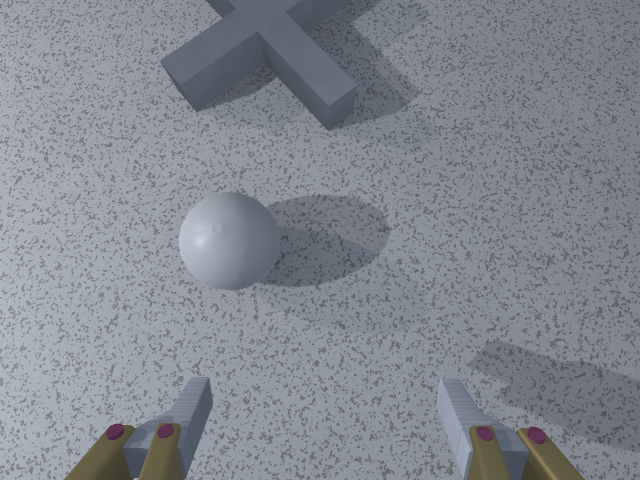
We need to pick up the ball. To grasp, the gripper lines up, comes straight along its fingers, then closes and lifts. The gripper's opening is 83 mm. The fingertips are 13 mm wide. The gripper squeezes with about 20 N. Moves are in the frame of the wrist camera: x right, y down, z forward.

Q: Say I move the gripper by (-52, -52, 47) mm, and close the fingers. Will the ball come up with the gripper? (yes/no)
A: no

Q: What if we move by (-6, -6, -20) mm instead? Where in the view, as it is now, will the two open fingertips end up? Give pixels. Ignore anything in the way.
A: (173, 399) and (441, 401)

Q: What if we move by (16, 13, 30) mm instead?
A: (267, 392) and (452, 393)

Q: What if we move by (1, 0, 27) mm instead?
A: (231, 365) and (419, 366)
